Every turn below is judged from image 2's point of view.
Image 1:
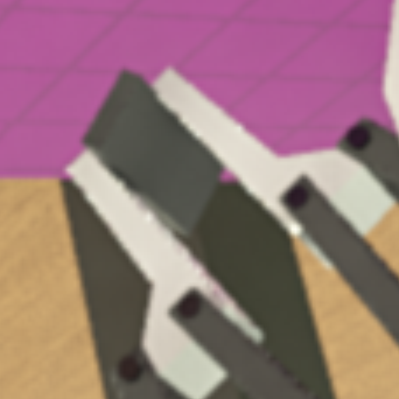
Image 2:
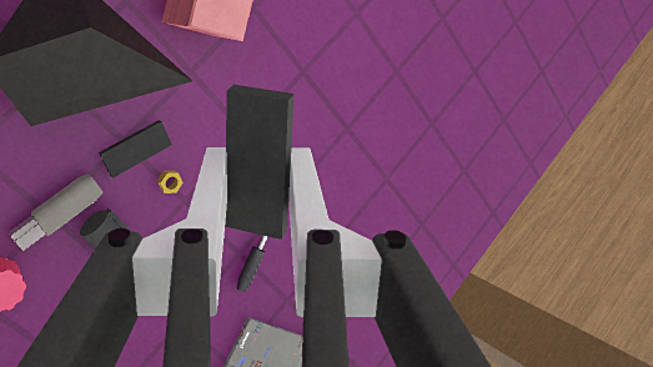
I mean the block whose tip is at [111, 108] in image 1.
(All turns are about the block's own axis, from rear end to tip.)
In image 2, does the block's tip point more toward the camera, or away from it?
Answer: away
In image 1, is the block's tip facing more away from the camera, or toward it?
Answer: toward
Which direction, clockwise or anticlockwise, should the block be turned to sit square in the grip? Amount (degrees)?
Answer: anticlockwise, 19°
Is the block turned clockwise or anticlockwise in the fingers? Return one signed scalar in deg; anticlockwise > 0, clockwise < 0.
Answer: -19
